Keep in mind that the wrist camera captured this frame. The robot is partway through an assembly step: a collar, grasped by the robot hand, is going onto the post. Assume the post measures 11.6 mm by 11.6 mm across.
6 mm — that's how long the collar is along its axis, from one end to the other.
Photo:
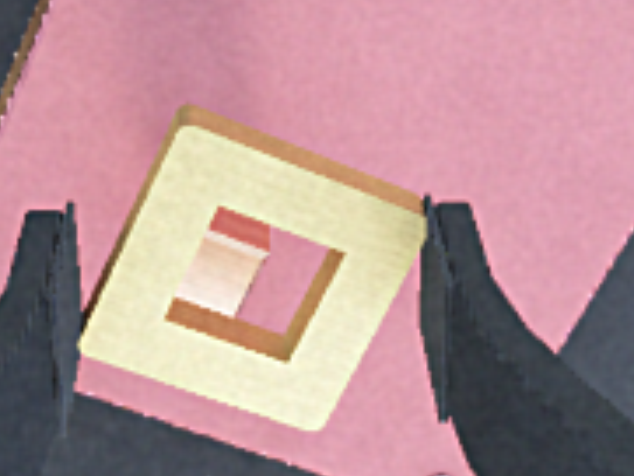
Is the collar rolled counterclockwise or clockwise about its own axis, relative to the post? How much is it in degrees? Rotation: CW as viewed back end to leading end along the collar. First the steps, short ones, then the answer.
Across its leading end, its midline runs from (128, 214) to (368, 303)
Matched to the post, that would run from (127, 214) to (368, 302)
So it's rolled about 0°
Answer: 0°

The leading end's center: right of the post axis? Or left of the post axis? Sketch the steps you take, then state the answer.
Leading end at (251, 259), post at (207, 277)
Gap along the axis ≈ 10.9 mm
Pushed straight on, it lands at (250, 216)
Its miss has a component of 42.3 px right
Scale that way ≈ 8.26 px/mm
Offset = 42.3 / 8.26 = 5.1 mm
Answer: right

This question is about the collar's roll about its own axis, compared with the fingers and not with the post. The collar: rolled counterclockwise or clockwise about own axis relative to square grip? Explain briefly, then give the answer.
Across its leading end, its midline runs from (128, 214) to (368, 303)
Square in the fingers, that would run from (118, 265) to (381, 254)
So it's rolled about 25° clockwise
Answer: clockwise

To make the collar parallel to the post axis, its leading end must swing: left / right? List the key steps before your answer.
Leading end at (251, 259)
10 mm back along its center line: (256, 302)
If it were straight, that would be at (252, 304)
The difference has a component of 4.1 px right
At about 9.26 px/mm, that's 4.1 / 9.26 = 0.4 mm
Its back end leans asin(0.4 / 10) = 2° that way, so its leading end points left
Answer: right

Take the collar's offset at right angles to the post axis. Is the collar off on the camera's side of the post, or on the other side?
the camera's side

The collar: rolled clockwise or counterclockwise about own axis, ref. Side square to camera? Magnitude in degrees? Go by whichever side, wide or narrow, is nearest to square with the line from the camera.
30° clockwise

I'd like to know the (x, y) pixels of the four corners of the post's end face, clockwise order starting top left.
(185, 229), (262, 259), (229, 323), (153, 296)

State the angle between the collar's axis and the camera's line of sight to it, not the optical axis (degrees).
28

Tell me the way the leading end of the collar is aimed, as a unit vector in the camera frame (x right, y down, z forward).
[-0.13, -0.43, 0.89]
